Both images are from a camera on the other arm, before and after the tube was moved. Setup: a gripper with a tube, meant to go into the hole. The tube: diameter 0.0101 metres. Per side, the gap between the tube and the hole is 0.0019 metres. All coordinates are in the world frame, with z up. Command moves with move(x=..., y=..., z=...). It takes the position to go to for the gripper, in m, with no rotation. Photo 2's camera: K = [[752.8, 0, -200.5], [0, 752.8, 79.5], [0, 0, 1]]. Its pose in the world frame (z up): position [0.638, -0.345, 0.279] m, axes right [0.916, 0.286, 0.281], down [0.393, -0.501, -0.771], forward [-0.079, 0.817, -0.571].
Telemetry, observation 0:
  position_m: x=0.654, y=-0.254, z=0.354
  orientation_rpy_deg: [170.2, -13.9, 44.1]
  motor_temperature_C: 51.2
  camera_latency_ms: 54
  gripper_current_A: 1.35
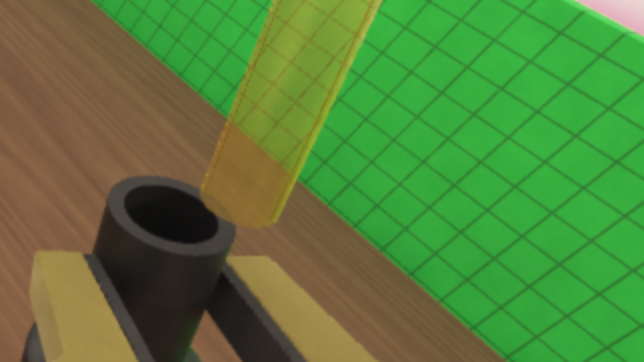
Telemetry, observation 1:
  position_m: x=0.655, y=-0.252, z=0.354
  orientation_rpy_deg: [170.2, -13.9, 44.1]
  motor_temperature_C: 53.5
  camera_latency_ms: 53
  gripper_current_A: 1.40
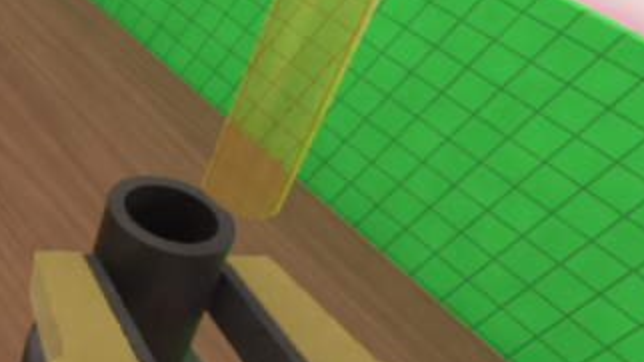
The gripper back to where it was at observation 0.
move(x=0.654, y=-0.254, z=0.354)
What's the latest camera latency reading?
53 ms
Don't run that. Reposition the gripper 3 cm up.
move(x=0.655, y=-0.252, z=0.384)
